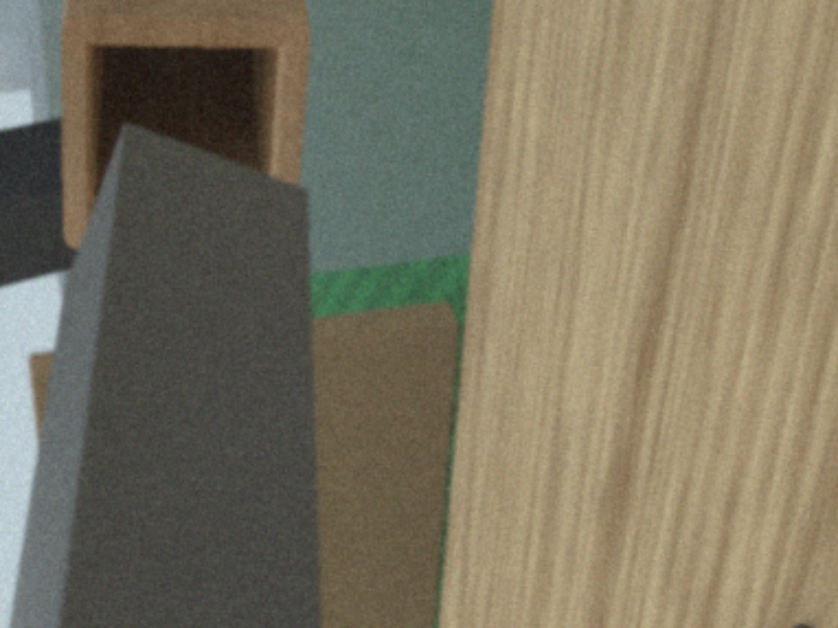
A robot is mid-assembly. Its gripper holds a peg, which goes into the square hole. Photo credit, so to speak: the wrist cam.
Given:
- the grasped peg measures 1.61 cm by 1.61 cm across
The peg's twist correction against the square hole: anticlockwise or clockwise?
The twist correction is anticlockwise.
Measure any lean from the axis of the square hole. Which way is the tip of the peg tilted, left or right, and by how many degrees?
Right, 3 degrees
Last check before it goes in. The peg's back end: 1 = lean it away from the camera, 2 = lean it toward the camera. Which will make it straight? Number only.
2
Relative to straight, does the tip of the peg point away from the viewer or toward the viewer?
toward
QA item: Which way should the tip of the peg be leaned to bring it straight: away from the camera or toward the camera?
The tip should be leaned 2° away from the camera.
